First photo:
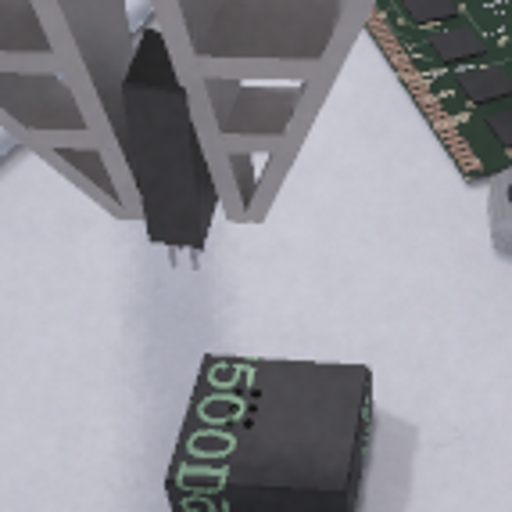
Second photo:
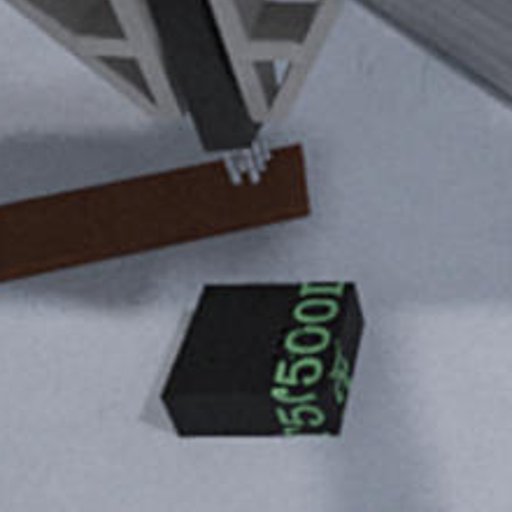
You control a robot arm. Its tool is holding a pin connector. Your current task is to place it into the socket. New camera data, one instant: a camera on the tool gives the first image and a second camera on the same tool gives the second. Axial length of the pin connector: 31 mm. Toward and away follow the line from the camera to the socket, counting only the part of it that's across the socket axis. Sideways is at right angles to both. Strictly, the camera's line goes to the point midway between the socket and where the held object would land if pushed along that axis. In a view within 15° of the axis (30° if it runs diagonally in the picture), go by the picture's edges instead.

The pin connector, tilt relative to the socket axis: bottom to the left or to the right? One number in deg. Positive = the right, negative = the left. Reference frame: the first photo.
-3
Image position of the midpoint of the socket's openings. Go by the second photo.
(287, 342)
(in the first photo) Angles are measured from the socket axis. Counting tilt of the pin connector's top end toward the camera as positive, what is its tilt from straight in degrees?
6°
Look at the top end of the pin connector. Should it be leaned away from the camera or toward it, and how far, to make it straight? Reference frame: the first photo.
Away from the camera, 6 degrees
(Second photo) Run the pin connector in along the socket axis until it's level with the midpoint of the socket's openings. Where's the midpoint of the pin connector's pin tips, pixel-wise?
(303, 337)
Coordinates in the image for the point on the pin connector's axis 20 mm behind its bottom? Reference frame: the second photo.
(204, 38)
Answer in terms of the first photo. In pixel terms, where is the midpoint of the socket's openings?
(243, 407)
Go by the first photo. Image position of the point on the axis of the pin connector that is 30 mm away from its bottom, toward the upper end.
(165, 68)
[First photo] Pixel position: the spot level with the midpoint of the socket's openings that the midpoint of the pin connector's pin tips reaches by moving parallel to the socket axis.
(226, 411)
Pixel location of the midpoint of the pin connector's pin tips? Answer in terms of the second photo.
(252, 169)
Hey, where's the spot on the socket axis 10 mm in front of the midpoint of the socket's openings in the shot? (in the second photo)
(273, 297)
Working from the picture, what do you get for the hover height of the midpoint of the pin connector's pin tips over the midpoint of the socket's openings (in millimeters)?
34.0 mm
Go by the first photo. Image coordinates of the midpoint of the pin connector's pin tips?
(190, 249)
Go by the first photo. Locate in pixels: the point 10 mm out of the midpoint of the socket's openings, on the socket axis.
(234, 365)
